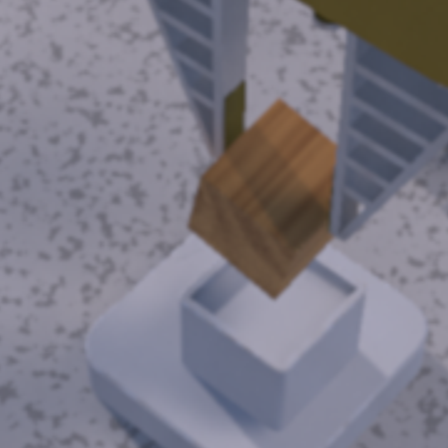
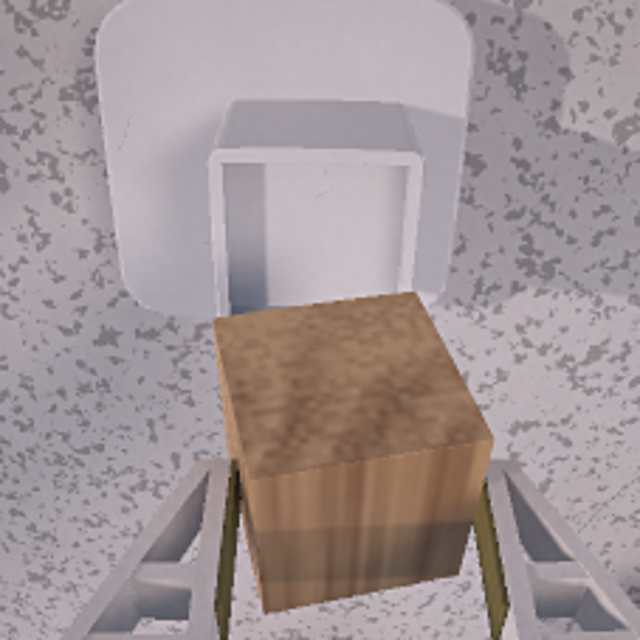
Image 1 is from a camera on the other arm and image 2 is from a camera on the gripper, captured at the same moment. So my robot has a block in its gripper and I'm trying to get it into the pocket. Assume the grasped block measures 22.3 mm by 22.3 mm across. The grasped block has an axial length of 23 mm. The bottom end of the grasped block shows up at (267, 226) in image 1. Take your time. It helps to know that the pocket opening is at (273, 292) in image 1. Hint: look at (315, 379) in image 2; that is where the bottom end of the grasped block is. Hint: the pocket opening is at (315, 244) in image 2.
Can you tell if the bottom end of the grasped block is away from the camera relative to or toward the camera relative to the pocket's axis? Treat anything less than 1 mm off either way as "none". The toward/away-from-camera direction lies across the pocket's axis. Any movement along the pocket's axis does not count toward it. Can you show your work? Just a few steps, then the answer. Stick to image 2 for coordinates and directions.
Image 2: leading end at (315, 379), pocket at (315, 244)
Image 1: leading end at (267, 226), pocket at (273, 292)
Let g be the gap along the axis, d the offset away from image 2's camera, and s the offset to the right in image 2
s ≈ 0.4 mm
In image 2 it looks 15.7 mm out along the axis: 0.45 g + 0.89 d = 15.7
In image 1 it looks 12.8 mm out along the axis: 0.58 g - 0.65 d - 0.49 s = 12.8
Solving: g = 26.9 mm, d = 4.0 mm
Final answer: away

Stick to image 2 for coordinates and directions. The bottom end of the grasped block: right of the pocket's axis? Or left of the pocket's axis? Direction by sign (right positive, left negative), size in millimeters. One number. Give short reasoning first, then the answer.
Leading end at (315, 379), pocket at (315, 244)
Gap along the axis ≈ 26.9 mm
Pushed straight in, it lands at (317, 268)
Its miss has a component of 2.6 px right
Scale that way ≈ 7.07 px/mm
Offset = 2.6 / 7.07 = 0.4 mm
Final answer: +0.4

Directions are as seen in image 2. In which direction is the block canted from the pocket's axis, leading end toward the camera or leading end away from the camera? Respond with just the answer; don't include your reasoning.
toward

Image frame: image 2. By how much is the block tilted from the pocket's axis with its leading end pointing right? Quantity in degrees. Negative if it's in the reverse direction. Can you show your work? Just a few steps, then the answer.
Leading end at (315, 379)
20 mm back along its center line: (361, 511)
If it were straight, that would be at (314, 502)
The difference has a component of 48.2 px right
At about 10.14 px/mm, that's 48.2 / 10.14 = 4.8 mm
Its tail end leans asin(4.8 / 20) = 14° that way, so its leading end points left
Final answer: -14

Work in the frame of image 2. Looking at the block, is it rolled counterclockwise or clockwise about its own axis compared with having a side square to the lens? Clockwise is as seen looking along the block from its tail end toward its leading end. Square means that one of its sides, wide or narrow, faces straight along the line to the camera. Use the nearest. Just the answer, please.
clockwise
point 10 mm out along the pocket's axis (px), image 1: (275, 264)
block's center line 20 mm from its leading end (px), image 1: (284, 181)
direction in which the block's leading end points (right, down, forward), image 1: [-0.16, 0.35, 0.92]
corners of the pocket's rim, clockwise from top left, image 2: (221, 162), (411, 166), (397, 320), (229, 317)
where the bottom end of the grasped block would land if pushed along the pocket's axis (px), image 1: (262, 305)

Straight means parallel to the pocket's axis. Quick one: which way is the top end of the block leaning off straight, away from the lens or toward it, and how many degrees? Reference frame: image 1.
Toward the lens, 13°
